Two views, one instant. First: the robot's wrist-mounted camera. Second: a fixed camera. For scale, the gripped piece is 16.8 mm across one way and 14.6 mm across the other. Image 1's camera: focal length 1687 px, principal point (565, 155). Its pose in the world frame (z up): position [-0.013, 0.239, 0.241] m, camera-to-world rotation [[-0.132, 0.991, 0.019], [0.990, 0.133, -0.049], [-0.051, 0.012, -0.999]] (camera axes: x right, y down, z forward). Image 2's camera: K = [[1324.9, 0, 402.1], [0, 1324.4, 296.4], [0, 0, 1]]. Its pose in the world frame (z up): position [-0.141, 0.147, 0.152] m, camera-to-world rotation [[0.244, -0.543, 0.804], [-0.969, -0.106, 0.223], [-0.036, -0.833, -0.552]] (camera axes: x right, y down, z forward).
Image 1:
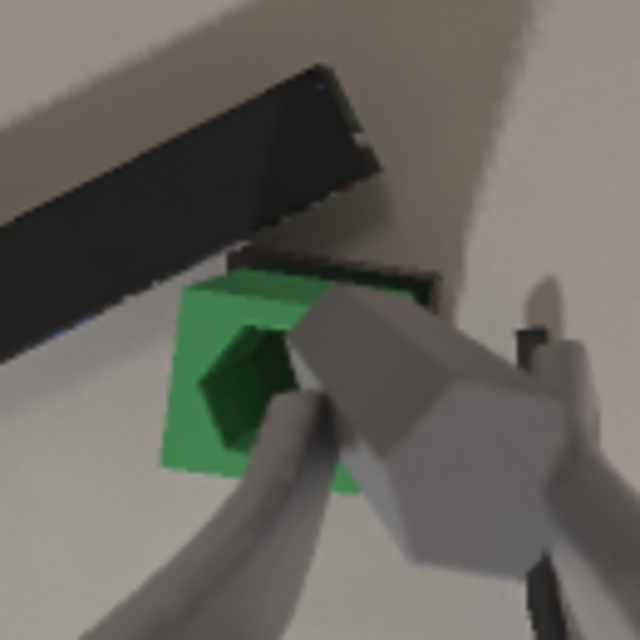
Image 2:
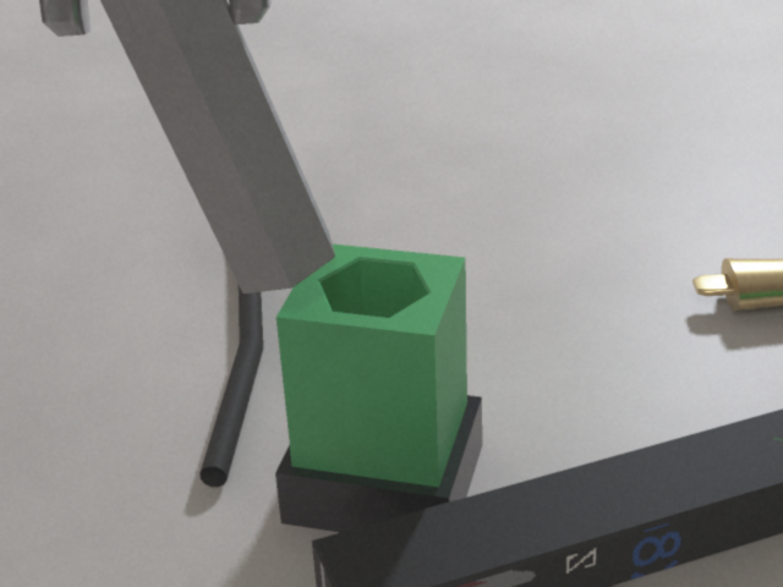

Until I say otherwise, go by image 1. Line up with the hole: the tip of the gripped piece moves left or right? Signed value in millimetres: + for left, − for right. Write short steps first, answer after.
Leading end at (355, 349), hole at (269, 391)
Gap along the axis ≈ 7.4 mm
Pushed straight in, it lands at (365, 341)
Its miss has a component of 96.4 px right
Scale that way ≈ 8.24 px/mm
Offset = 96.4 / 8.24 = 11.7 mm
So: 11.7
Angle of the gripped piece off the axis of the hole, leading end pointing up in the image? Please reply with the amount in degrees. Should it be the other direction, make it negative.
1
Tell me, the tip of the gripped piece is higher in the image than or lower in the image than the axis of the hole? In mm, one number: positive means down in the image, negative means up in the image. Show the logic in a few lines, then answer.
Leading end at (355, 349), hole at (269, 391)
Gap along the axis ≈ 7.4 mm
Pushed straight in, it lands at (365, 341)
Its miss has a component of 50.6 px up in the image
Scale that way ≈ 8.31 px/mm
Offset = 50.6 / 8.31 = 6.1 mm
So: -6.1
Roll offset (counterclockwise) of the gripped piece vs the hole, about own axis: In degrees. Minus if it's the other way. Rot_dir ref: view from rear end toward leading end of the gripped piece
-6
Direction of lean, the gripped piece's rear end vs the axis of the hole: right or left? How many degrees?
18 degrees right
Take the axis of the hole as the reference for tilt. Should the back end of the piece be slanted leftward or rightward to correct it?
It should be slanted leftward.
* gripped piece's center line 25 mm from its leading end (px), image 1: (388, 383)
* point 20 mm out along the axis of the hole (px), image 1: (227, 419)
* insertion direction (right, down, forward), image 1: [0.05, -0.01, 1.00]
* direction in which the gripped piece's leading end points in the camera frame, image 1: [-0.26, -0.02, 0.97]
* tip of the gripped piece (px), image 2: (287, 264)
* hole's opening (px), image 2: (373, 286)
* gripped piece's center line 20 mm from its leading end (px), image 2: (234, 148)
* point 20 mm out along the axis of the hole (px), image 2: (366, 171)
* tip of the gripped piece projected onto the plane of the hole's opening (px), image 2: (291, 305)
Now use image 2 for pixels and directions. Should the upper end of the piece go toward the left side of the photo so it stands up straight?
No
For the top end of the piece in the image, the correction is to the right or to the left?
right
